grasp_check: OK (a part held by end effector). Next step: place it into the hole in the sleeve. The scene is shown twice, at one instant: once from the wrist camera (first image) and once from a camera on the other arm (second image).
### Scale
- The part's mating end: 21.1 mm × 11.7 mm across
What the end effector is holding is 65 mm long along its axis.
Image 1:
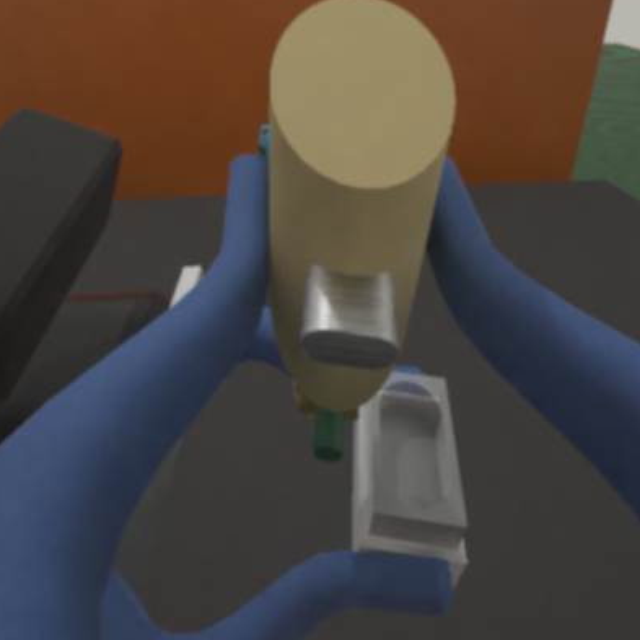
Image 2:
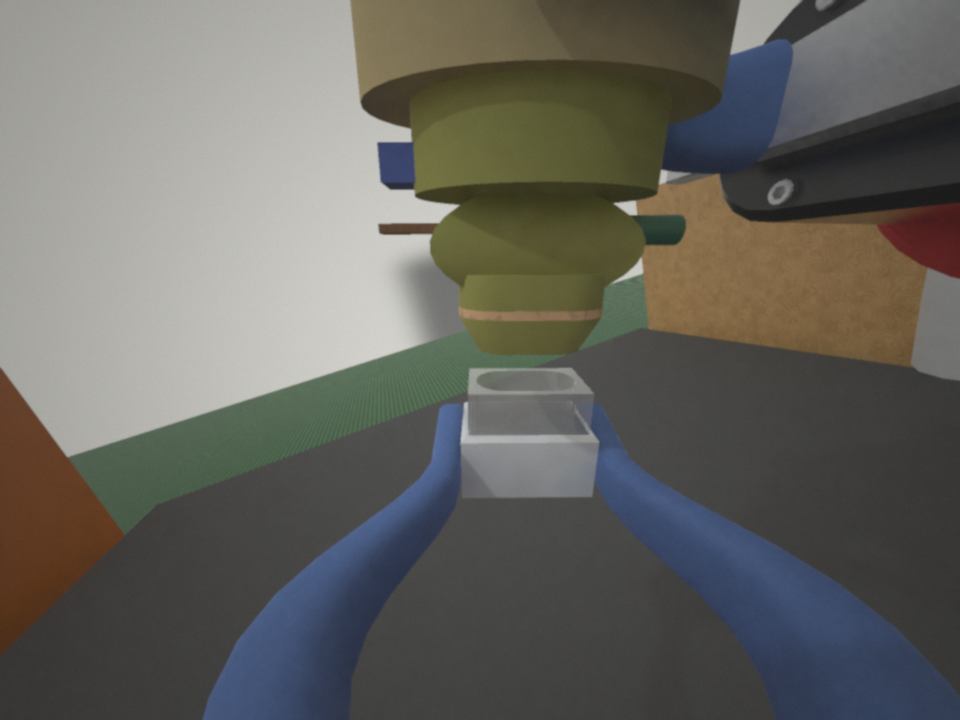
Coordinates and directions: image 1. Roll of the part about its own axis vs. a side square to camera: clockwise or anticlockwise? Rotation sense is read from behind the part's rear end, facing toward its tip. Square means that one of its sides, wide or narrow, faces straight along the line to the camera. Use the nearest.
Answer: anticlockwise
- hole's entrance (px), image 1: (412,438)
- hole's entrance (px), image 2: (525,380)
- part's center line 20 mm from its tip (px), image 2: (533,206)
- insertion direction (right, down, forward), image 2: [0.00, 0.95, 0.30]
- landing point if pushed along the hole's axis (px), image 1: (323,411)
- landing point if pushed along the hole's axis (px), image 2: (524,416)
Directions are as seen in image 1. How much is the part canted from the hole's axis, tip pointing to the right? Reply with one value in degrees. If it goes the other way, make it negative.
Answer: -0.1
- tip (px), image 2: (527,347)
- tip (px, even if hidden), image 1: (327,376)
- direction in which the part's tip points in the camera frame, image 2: [0.00, 0.95, 0.30]
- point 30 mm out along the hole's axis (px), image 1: (440,342)
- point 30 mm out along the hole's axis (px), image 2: (531,232)
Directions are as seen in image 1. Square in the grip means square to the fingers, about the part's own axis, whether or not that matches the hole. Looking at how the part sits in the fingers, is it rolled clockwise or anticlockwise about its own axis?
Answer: clockwise
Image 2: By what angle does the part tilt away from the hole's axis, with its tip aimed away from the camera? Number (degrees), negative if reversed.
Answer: -0.1
